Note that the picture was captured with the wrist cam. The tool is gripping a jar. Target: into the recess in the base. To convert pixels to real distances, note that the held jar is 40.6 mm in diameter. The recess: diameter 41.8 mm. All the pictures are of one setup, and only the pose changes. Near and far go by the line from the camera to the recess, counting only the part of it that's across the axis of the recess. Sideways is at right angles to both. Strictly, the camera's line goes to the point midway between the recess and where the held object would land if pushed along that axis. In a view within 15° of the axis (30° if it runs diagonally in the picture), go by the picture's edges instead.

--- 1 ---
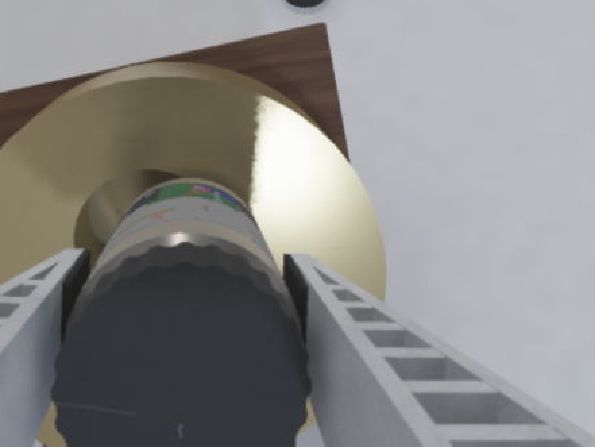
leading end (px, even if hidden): x=188, y=250

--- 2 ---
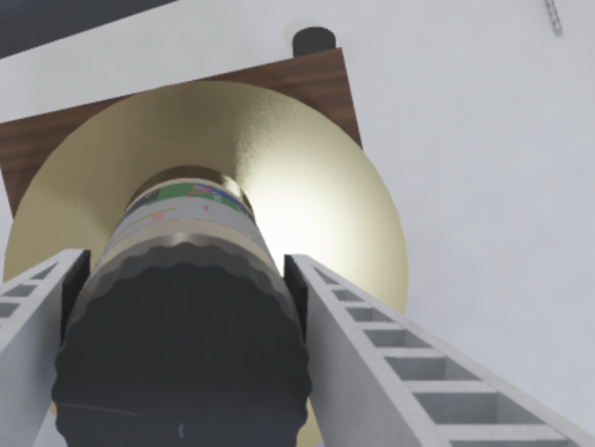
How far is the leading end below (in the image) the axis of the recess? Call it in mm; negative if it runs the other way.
0.1
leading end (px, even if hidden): x=188, y=250

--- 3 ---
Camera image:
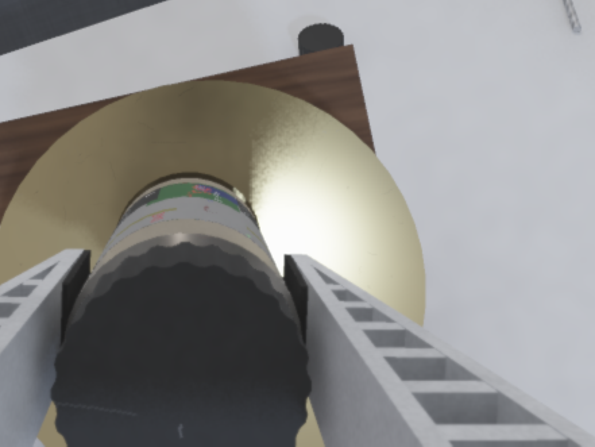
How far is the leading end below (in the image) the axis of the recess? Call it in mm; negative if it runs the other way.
0.0
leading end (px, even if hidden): x=188, y=250

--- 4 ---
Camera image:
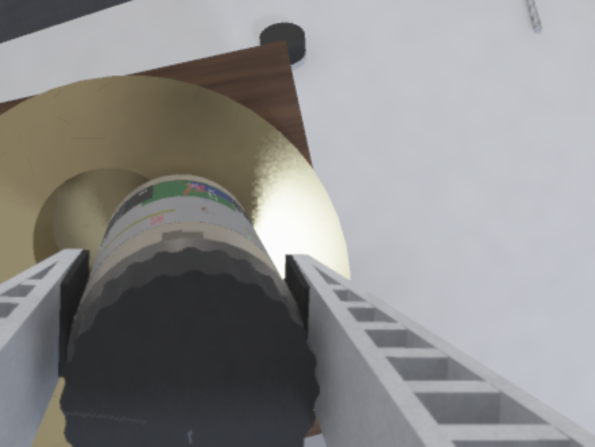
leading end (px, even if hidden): x=179, y=246

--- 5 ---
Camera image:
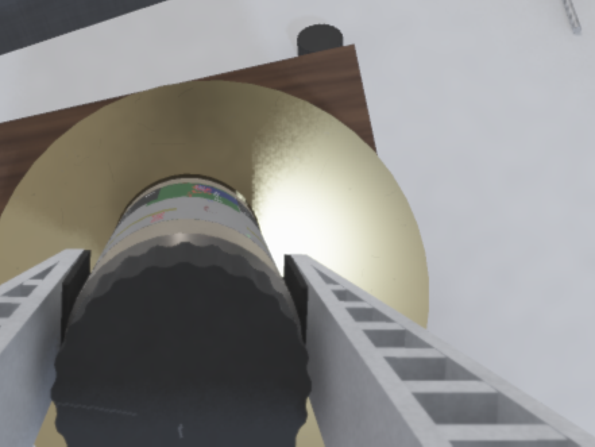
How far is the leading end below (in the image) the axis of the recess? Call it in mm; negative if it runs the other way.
0.0
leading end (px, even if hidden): x=188, y=250

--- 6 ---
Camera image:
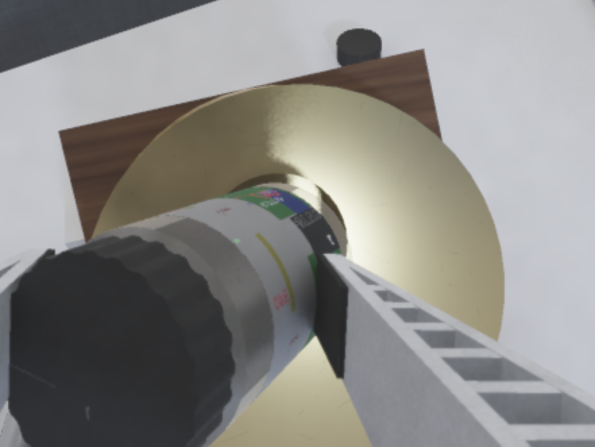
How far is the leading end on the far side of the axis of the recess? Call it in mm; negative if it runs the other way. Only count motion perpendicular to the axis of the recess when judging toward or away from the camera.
-0.3
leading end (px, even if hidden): x=281, y=256

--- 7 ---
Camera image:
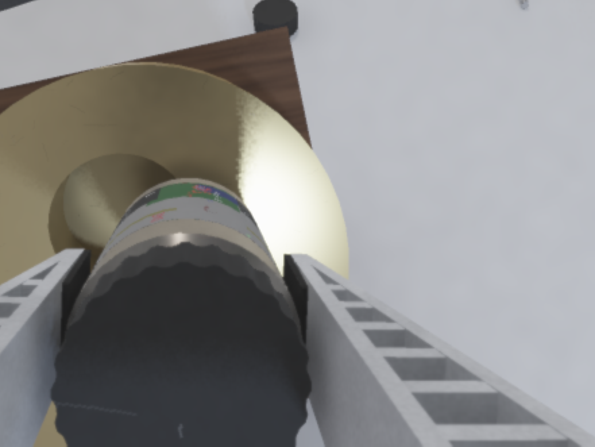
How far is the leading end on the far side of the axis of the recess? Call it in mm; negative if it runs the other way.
1.5
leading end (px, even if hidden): x=188, y=250

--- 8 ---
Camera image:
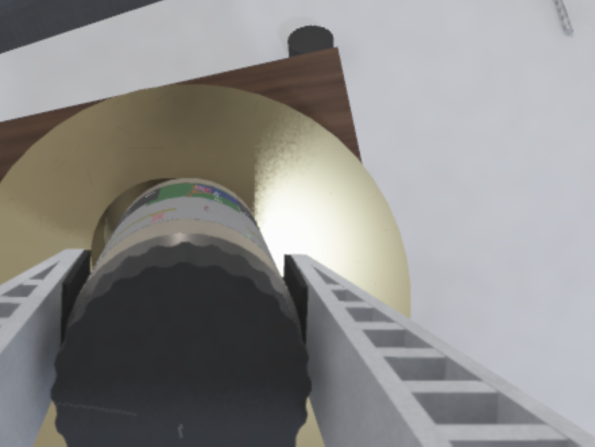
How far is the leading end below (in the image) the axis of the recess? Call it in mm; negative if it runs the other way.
-1.0
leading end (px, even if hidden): x=188, y=250
